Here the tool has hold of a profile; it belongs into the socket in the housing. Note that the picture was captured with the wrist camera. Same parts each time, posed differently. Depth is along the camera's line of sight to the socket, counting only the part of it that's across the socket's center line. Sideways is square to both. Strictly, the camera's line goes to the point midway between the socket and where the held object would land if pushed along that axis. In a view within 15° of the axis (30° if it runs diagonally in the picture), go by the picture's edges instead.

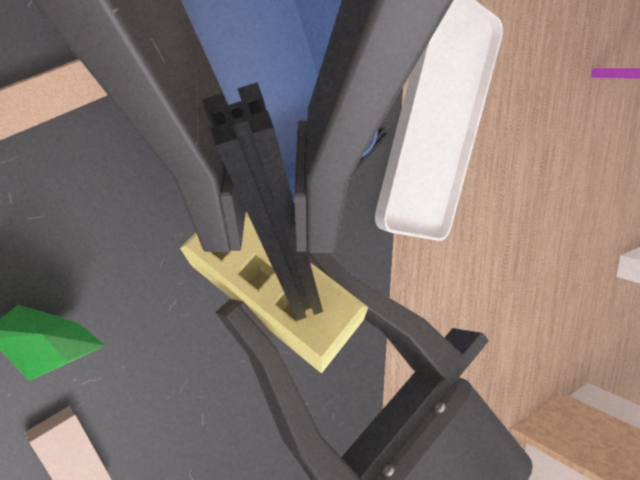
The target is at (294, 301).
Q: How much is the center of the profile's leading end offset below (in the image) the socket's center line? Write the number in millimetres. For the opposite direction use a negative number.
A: 2.4
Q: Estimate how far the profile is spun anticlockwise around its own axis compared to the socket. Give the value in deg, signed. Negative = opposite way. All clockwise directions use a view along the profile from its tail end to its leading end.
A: -32
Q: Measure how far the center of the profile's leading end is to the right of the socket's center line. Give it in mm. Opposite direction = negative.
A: 4.7
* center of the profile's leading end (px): (306, 303)
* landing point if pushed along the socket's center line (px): (306, 308)
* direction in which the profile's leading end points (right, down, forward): [0.06, 0.40, 0.91]
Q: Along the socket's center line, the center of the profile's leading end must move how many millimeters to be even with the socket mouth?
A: Unclear from nearly end-on: probably 0 to 19 mm. A look from the side would help.

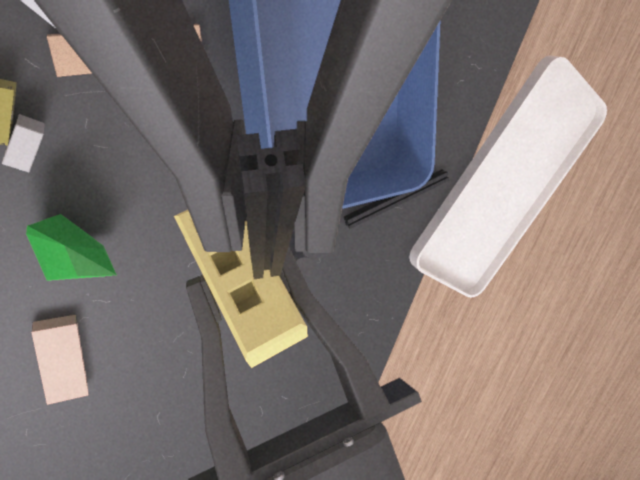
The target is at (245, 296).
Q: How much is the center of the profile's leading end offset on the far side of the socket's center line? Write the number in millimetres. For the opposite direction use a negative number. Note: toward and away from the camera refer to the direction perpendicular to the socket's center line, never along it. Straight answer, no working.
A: 1.3
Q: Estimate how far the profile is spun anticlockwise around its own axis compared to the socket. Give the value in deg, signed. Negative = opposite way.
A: -19
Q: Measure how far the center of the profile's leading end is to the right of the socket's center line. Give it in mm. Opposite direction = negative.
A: 11.3
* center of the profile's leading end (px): (265, 264)
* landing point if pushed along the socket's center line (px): (270, 284)
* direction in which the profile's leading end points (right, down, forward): [-0.12, 0.21, 0.97]
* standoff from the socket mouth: 26.7 mm

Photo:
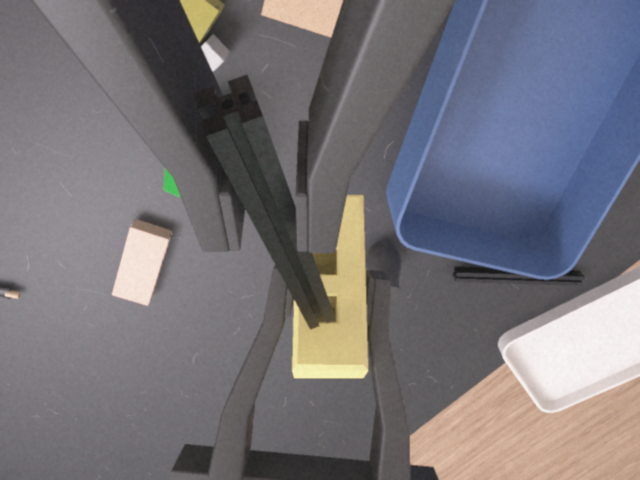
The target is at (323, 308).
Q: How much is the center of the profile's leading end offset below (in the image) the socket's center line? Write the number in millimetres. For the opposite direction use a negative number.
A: 3.8
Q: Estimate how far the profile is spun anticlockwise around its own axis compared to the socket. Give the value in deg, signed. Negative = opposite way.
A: 20
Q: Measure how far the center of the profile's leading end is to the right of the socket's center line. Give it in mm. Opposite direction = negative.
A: -2.0
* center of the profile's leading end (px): (318, 312)
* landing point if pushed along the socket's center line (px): (318, 318)
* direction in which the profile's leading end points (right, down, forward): [0.12, 0.44, 0.89]
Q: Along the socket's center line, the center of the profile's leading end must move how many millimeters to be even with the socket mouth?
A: Unclear from nearly end-on: probably 1 to 22 mm. A look from the side would help.

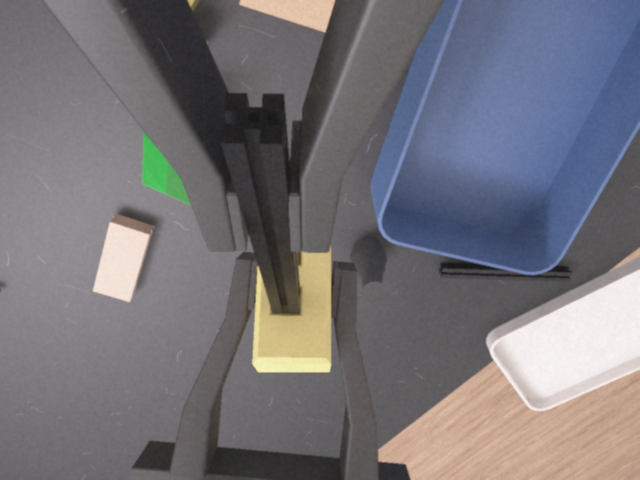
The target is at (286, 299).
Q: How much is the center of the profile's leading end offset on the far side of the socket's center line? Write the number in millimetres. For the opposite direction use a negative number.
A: 0.0
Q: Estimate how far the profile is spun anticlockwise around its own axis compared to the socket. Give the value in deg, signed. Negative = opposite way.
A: 0
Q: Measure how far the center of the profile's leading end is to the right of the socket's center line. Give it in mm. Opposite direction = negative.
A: 0.0
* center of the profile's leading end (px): (286, 299)
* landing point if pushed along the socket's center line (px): (286, 299)
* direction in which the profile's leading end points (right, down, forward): [-0.02, 0.38, 0.92]
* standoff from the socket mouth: 0.9 mm

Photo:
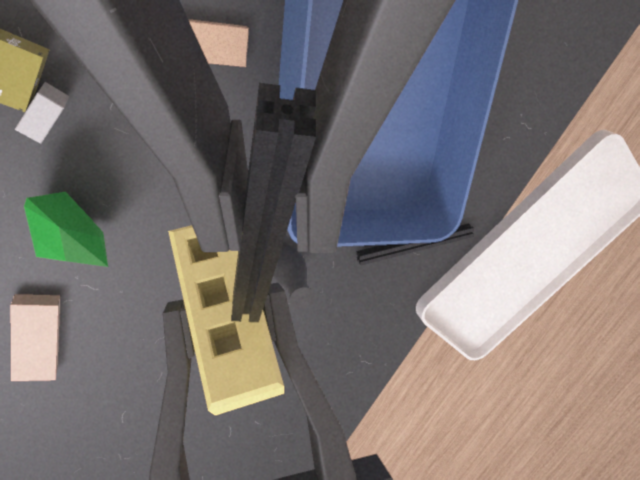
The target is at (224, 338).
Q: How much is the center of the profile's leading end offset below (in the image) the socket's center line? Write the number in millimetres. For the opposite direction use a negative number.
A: -8.9
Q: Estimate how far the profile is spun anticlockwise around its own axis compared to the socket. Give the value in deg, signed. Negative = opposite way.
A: -18
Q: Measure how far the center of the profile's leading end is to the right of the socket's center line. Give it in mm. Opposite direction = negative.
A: 7.9
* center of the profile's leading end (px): (245, 308)
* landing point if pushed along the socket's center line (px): (247, 315)
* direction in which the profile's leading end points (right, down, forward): [-0.20, 0.42, 0.88]
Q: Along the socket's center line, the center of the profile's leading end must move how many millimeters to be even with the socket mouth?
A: Unclear from nearly end-on: probably 1 to 23 mm. A look from the side would help.

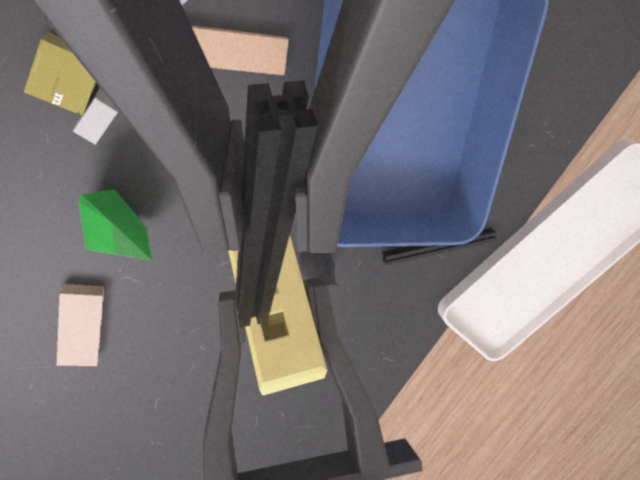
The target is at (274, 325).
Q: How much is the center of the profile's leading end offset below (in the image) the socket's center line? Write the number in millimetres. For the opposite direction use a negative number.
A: 1.9
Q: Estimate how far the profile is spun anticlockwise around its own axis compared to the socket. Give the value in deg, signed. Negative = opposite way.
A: -1
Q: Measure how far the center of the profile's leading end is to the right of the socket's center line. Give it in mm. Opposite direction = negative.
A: -7.2
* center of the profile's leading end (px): (251, 312)
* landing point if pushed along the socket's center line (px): (256, 330)
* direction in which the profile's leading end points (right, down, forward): [-0.17, 0.44, 0.88]
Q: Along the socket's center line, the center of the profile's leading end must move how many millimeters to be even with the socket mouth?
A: Unclear from nearly end-on: probably 20 to 43 mm. A look from the side would help.
